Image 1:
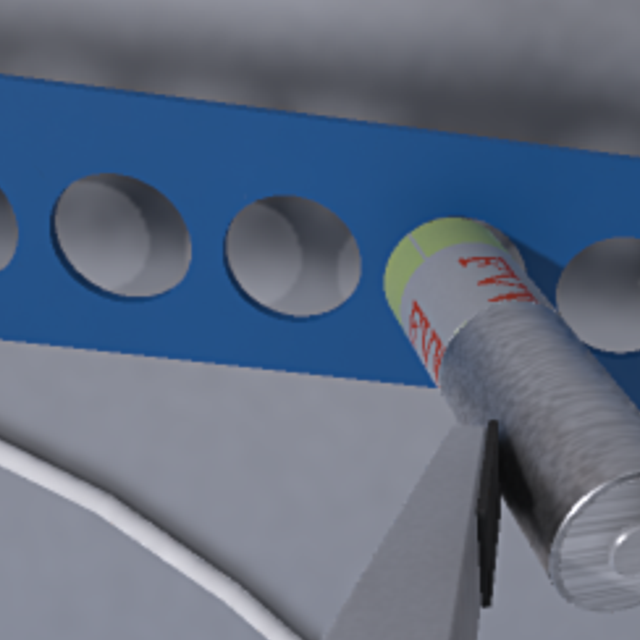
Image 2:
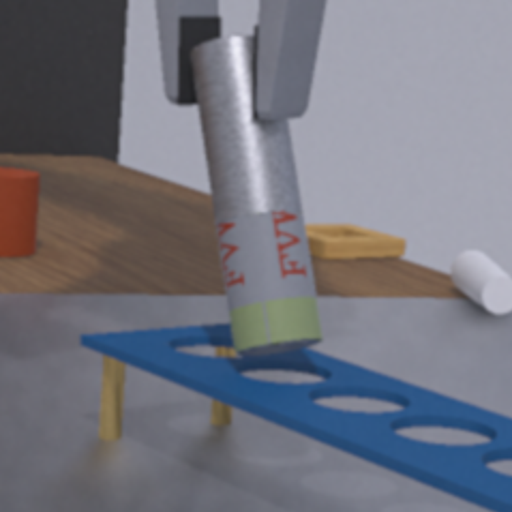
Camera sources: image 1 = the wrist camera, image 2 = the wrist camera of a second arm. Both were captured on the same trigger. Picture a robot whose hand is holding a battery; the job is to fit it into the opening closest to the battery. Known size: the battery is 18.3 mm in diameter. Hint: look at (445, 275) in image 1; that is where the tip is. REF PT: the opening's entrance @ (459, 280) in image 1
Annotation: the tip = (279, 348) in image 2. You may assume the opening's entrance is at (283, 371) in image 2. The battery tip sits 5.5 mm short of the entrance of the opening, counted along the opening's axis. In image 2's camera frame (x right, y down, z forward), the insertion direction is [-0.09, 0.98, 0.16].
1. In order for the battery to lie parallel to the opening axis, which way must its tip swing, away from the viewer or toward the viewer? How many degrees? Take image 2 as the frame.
Away, 19 degrees
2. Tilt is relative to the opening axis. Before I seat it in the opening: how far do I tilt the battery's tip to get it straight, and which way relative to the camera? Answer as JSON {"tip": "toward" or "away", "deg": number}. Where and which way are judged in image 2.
{"tip": "away", "deg": 19}
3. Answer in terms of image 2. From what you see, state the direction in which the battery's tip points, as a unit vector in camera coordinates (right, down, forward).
[0.17, 0.98, -0.13]
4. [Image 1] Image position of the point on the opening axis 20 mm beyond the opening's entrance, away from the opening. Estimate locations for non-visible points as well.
(447, 339)
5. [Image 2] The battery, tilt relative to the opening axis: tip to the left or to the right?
Right
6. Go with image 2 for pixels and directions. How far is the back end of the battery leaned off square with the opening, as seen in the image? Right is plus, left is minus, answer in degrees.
-13°
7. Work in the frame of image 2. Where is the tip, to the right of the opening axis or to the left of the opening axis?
Left
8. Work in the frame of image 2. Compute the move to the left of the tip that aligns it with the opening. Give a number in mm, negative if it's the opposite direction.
-1.2
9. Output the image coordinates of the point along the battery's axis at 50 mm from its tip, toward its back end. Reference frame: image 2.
(243, 115)
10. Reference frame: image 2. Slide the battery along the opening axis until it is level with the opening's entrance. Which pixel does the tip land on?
(277, 374)
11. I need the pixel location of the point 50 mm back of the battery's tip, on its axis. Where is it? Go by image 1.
(577, 464)
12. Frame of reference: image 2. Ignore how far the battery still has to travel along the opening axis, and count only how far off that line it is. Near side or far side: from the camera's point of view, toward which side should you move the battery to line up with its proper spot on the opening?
Far side
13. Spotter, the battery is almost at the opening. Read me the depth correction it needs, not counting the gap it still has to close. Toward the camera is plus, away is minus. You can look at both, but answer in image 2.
-3.2 mm
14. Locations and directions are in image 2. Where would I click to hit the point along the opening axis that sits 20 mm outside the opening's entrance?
(290, 277)
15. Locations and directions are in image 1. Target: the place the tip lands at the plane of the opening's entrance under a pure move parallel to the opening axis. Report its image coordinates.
(448, 261)
